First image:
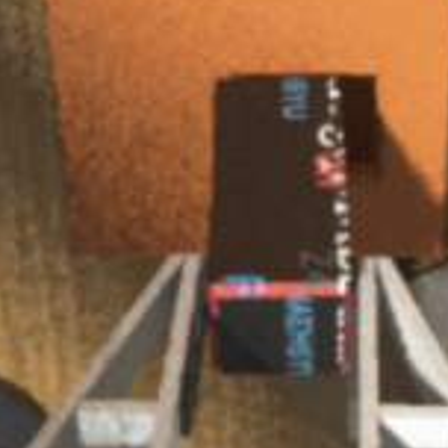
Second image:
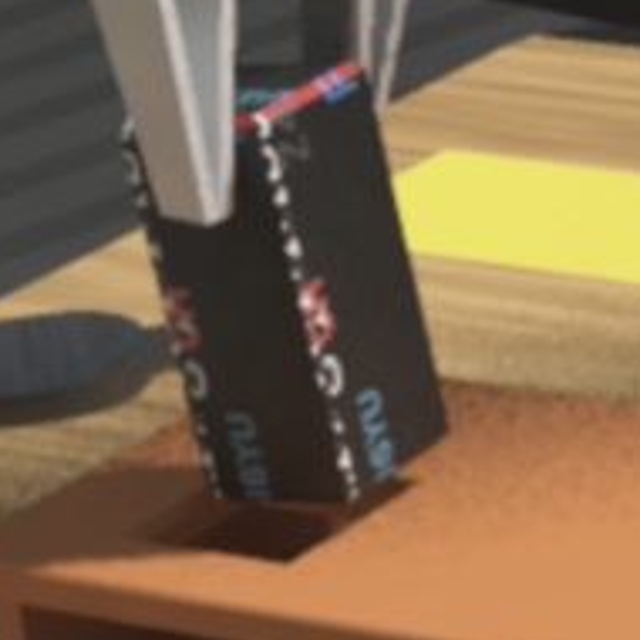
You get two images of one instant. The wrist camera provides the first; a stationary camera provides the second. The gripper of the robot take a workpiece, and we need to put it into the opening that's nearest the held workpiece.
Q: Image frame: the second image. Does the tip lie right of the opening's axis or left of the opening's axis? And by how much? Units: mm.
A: right, 6.0 mm
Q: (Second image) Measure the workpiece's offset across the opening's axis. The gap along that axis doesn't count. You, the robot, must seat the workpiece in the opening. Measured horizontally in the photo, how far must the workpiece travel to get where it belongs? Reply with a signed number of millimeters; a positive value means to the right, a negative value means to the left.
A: -6.0 mm
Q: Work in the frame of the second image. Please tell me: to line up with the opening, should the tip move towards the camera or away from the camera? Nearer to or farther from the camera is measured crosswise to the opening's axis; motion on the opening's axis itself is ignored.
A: towards
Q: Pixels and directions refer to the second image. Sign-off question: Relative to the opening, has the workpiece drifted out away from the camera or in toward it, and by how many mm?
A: Out away from the camera, 1.0 mm
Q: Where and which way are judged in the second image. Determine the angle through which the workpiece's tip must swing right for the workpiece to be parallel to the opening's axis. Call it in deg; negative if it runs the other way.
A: -6
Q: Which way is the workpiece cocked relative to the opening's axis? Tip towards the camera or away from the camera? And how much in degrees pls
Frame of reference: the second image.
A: towards, 3 degrees
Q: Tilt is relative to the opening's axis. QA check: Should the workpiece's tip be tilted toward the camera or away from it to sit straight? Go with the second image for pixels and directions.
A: The tip should be tilted 3° away from the camera.
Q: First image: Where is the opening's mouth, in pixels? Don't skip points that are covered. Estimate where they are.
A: [314, 130]
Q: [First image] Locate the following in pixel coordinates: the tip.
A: [277, 117]
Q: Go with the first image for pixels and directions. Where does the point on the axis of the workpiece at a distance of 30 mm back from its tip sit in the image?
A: [279, 306]
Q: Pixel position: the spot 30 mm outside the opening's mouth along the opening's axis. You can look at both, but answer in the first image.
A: [314, 297]
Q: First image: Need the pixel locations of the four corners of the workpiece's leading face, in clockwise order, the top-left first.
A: [223, 78], [330, 76], [329, 153], [227, 155]
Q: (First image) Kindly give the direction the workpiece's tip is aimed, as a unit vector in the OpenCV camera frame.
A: [-0.03, -0.64, 0.77]
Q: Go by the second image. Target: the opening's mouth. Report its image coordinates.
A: [266, 512]
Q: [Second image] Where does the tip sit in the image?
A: [332, 472]
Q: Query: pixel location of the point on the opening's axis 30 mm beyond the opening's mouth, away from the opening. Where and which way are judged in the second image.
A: [220, 173]
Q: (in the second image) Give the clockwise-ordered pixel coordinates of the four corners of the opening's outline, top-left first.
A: [135, 534], [247, 467], [395, 490], [284, 559]
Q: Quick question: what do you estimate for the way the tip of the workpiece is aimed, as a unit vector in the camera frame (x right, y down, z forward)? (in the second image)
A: [0.21, 0.92, 0.33]
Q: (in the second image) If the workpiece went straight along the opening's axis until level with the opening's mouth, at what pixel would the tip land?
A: [336, 498]
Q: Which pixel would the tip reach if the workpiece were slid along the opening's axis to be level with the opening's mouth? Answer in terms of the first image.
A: [278, 105]
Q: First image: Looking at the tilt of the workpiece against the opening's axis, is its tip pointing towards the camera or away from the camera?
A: towards
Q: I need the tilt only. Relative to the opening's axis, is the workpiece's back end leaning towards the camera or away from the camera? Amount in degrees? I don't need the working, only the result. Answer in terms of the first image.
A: away, 6 degrees
